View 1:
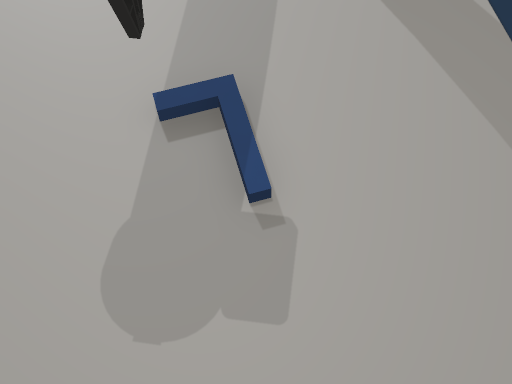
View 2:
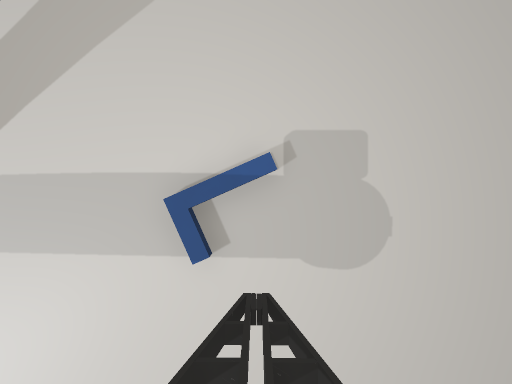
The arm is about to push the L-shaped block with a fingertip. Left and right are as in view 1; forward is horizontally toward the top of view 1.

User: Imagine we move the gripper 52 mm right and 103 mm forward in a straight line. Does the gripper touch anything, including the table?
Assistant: No
